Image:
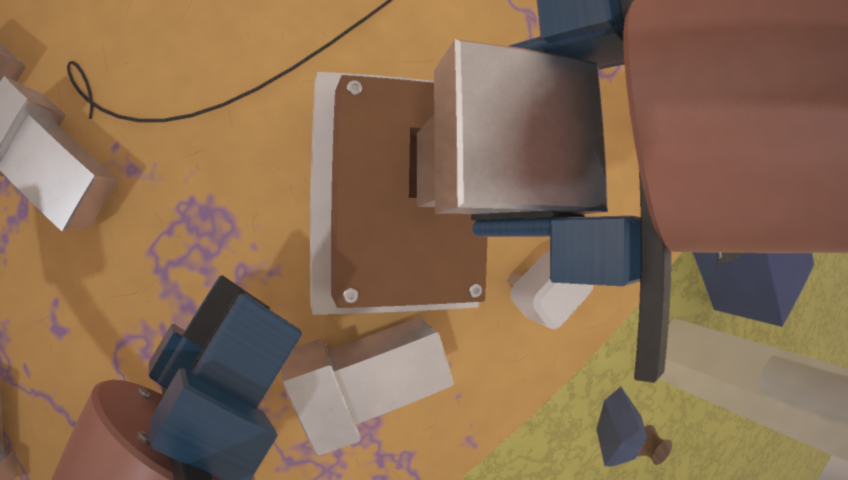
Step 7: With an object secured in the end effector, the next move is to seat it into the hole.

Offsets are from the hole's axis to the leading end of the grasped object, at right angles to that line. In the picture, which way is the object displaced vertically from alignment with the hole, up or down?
Down
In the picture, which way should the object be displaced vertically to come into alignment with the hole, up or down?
Up
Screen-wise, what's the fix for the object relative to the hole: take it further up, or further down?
Take it further up on the screen.
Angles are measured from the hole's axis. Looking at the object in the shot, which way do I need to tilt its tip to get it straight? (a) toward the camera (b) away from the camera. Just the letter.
a
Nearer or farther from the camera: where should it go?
farther
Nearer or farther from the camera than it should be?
nearer
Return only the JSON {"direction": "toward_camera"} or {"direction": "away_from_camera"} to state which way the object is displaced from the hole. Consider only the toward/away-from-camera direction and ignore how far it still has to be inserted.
{"direction": "toward_camera"}
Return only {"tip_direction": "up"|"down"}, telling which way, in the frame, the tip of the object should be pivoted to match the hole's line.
{"tip_direction": "up"}
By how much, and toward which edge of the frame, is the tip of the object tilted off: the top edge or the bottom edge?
6° toward the bottom edge
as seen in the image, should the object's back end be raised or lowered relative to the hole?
it should be lowered.
